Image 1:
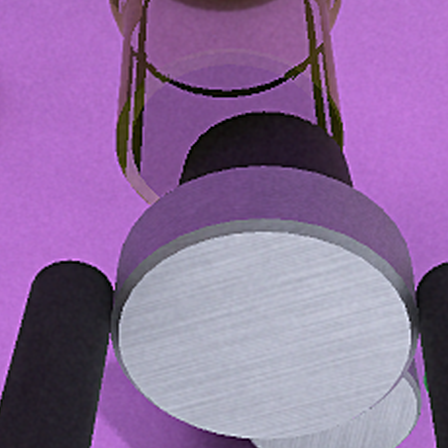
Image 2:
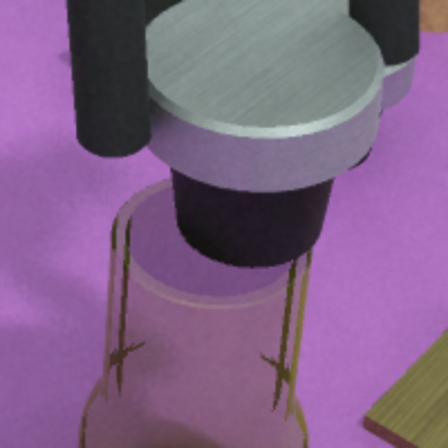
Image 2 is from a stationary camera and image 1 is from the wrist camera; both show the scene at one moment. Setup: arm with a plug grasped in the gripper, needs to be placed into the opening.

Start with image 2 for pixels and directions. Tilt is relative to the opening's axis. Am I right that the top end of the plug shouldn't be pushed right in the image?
No
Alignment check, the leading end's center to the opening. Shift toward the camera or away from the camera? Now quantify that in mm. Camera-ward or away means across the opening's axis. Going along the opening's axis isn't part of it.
0 mm
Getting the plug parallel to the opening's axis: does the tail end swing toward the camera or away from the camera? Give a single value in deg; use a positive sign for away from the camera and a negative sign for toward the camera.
1
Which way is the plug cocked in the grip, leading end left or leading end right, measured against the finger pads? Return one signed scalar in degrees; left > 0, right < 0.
0
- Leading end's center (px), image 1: (265, 178)
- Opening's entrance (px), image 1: (230, 145)
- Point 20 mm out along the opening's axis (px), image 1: (232, 246)
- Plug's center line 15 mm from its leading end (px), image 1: (265, 254)
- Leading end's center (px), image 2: (249, 217)
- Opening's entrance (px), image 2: (212, 236)
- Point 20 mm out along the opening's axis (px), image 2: (222, 129)
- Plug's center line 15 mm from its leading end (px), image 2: (254, 137)
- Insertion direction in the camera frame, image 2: [-0.08, 0.88, 0.47]
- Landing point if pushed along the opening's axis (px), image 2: (247, 238)
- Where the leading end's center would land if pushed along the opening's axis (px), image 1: (264, 160)
